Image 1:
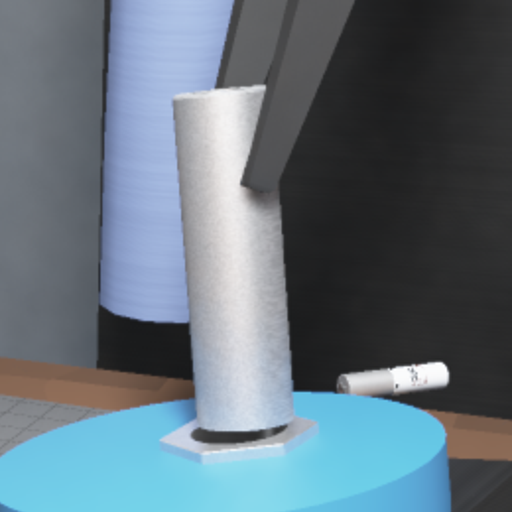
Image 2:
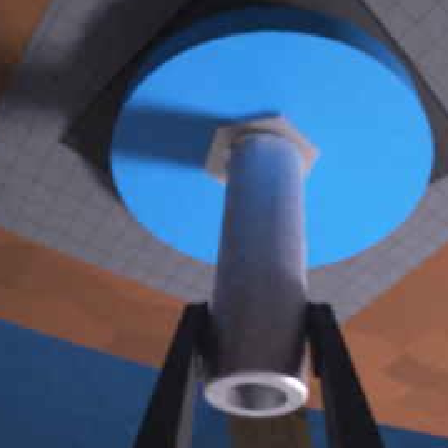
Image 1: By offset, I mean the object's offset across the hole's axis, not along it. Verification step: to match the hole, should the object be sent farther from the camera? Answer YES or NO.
YES

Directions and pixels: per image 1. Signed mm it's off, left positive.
-2.6 mm

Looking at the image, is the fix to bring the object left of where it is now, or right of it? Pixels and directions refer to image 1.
The fix is to bring it left.

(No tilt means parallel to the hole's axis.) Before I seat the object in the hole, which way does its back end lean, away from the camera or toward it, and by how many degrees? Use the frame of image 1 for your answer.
Away from the camera, by 3 degrees.

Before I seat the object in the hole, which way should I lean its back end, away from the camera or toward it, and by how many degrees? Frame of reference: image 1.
Toward the camera, by 3 degrees.

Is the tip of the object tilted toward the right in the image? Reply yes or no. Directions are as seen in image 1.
no
